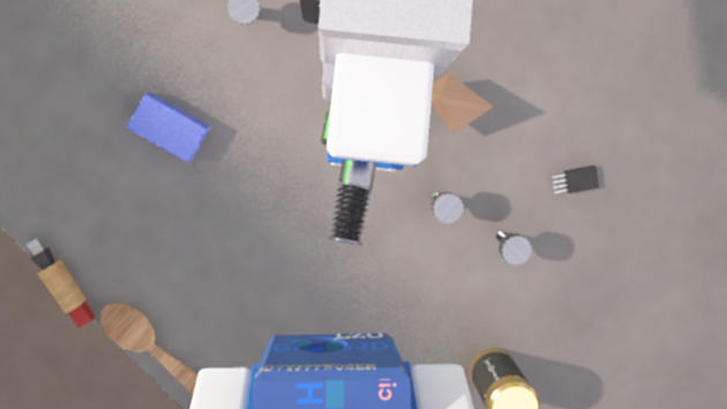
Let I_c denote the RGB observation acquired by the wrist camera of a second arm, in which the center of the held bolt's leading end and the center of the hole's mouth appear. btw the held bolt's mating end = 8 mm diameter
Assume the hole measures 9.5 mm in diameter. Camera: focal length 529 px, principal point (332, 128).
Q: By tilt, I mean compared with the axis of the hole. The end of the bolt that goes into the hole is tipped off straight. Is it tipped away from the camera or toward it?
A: toward

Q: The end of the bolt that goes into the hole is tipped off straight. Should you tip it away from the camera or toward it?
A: away

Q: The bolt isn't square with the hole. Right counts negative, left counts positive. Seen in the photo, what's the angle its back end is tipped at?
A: -11°

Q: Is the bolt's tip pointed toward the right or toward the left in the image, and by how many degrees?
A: Toward the left, 11°

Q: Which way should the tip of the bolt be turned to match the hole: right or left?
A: Right

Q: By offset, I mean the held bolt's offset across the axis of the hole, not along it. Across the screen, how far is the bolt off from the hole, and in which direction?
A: 5.6 mm to the right

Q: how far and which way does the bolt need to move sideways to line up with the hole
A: 5.6 mm left
